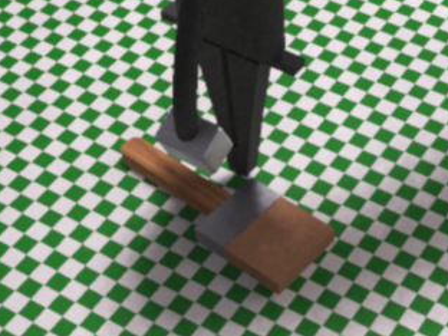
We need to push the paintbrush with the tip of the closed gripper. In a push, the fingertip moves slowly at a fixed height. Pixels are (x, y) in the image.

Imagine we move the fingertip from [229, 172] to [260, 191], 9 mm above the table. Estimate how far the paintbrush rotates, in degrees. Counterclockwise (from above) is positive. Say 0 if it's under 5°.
-9

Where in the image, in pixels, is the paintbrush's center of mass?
[233, 214]

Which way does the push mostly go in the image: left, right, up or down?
right
